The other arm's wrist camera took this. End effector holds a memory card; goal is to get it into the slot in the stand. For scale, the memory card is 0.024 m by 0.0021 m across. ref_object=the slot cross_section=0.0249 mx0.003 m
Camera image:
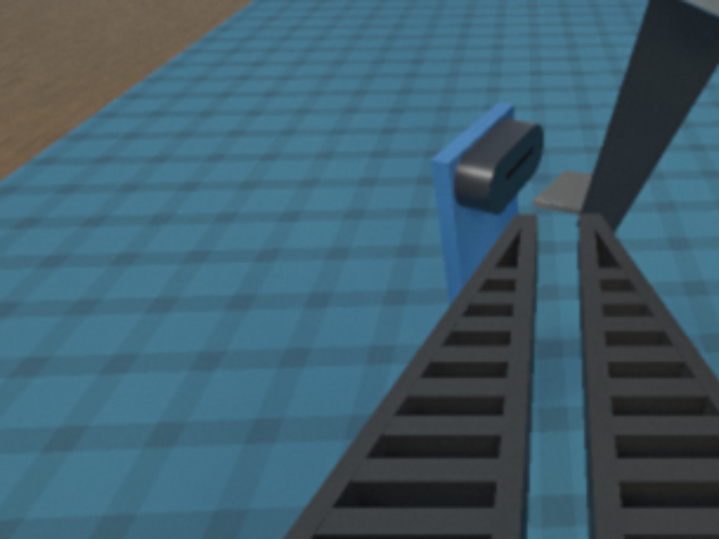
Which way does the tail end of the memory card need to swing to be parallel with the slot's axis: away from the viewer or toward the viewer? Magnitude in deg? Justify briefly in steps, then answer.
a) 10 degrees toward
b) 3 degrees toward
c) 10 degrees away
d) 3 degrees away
If it were straight, the memory card would be seen about 71° from end-on
It's seen about 61° from end-on
Its tail end leans 71 - 61 = 10° toward the viewer, so its leading end points away from the viewer
Final answer: c
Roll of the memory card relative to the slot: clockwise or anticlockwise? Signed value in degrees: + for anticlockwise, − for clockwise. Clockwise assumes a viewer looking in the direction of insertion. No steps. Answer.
0
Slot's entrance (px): (520, 162)
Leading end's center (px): (549, 187)
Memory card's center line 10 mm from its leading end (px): (573, 191)
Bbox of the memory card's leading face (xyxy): [532, 169, 565, 206]
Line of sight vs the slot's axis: 68 degrees
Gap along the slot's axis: 16.8 mm
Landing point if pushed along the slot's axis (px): (507, 178)
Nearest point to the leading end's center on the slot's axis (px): (561, 170)
